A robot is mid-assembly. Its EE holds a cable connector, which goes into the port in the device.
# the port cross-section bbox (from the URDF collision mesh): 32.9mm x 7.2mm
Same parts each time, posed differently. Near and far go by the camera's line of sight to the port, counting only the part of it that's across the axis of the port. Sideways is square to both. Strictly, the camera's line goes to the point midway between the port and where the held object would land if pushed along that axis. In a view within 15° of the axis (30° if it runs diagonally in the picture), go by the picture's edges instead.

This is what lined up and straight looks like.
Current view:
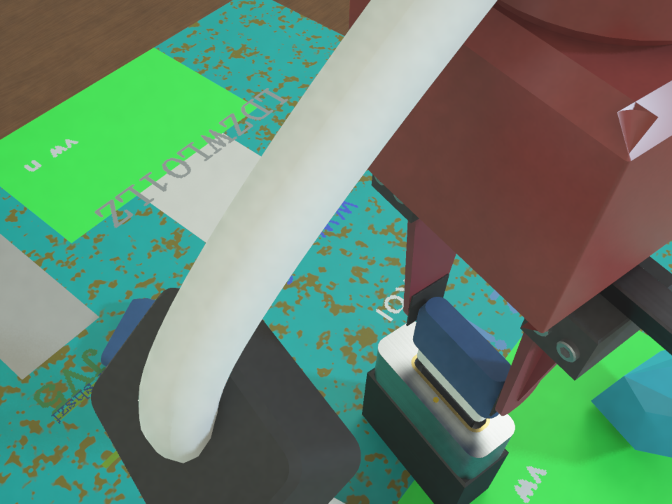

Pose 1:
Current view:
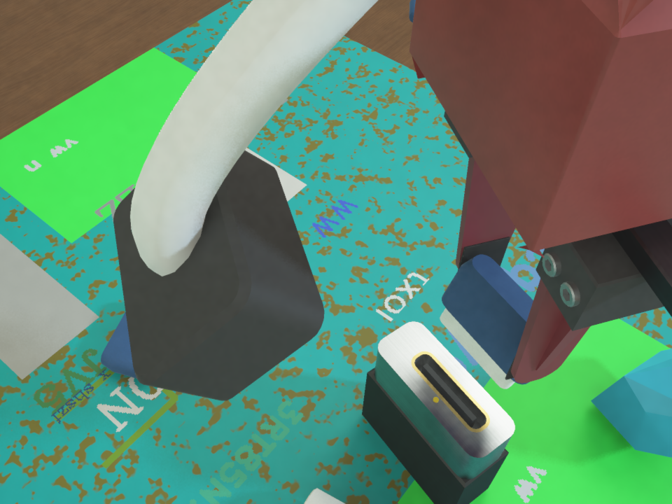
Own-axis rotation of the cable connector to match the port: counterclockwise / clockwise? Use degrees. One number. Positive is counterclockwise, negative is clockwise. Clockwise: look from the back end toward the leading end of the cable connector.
-2
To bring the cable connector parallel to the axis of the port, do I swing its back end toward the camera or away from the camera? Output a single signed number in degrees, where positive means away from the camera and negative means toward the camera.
-7
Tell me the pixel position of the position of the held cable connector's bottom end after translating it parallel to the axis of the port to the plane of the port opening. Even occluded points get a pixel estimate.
(465, 376)

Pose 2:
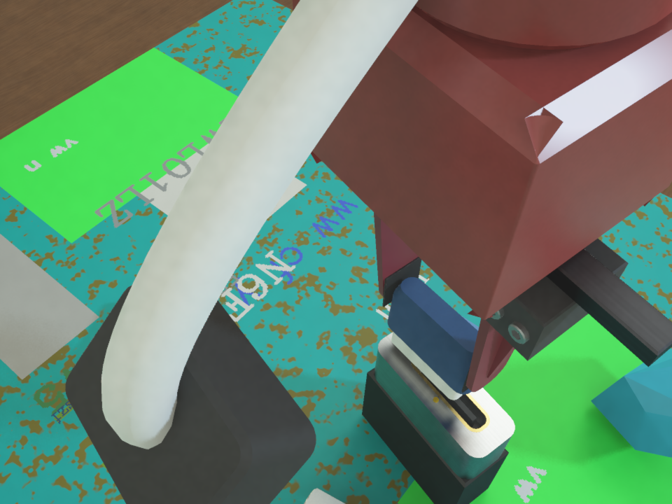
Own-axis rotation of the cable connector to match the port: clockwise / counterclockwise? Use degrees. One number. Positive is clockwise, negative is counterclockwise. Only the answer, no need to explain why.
+3
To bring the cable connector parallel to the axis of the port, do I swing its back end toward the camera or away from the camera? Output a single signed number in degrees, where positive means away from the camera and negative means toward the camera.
-5
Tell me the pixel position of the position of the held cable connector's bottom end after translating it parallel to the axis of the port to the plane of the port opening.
(425, 369)

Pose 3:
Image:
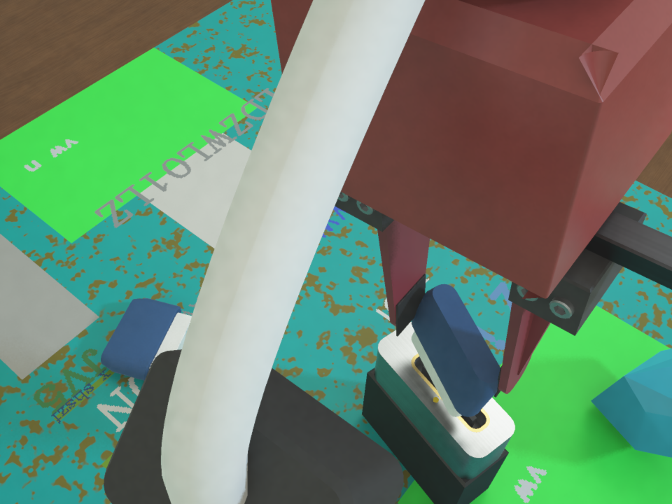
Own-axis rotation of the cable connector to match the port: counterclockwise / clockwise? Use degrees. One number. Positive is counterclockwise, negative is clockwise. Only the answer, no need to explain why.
+13
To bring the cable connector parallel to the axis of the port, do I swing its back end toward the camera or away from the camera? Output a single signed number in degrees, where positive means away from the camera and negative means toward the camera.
0
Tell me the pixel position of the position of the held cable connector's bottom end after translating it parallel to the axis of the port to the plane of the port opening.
(434, 384)

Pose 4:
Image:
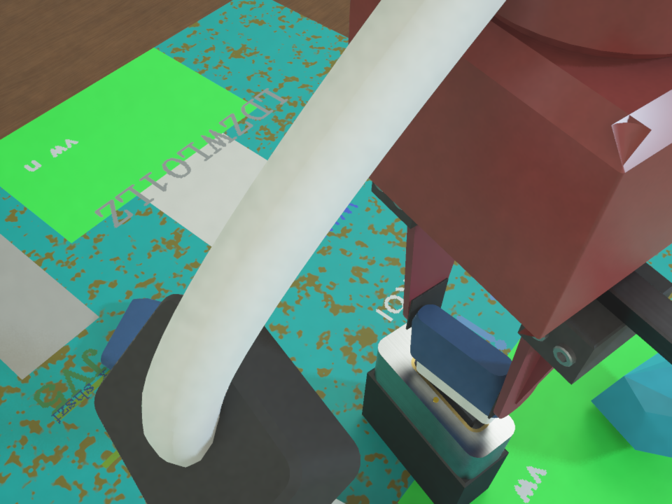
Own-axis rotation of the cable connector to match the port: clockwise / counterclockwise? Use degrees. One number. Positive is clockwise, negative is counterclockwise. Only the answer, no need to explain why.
+7
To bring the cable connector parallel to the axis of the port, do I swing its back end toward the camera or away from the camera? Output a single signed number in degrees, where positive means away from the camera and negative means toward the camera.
-3
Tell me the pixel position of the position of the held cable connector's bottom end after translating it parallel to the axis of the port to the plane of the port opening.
(453, 394)

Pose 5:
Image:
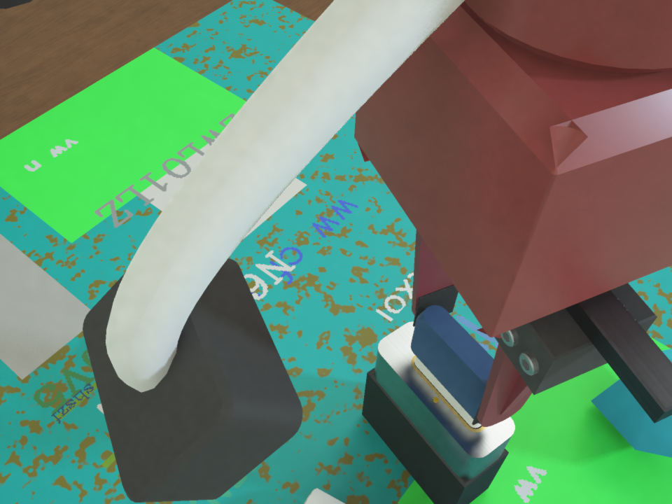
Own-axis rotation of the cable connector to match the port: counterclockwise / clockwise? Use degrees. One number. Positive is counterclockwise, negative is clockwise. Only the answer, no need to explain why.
0
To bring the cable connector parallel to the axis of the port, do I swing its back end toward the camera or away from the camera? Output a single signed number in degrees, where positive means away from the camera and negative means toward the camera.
0
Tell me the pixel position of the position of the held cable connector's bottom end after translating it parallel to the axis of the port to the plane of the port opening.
(448, 390)

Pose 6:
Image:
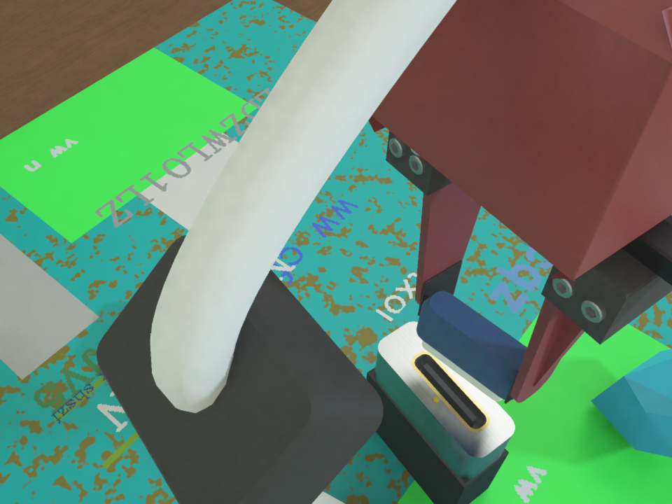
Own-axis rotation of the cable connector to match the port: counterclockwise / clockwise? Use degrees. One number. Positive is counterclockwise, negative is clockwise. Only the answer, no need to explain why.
-14
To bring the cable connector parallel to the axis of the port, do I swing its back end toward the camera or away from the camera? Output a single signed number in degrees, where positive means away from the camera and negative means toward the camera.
+7
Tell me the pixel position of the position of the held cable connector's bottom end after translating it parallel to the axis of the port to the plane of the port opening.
(456, 385)

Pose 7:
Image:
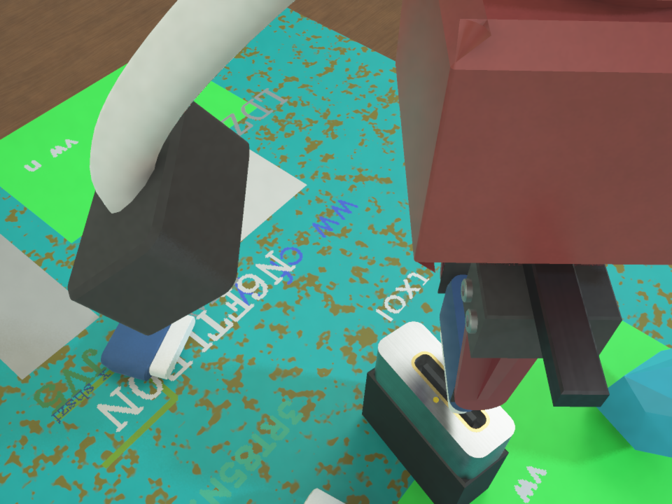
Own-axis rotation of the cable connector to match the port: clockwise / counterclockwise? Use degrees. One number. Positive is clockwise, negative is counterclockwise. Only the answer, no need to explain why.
-36
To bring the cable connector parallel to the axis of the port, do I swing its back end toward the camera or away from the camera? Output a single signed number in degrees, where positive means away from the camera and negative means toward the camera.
0
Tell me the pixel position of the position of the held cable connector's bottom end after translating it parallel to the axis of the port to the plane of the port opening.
(449, 383)
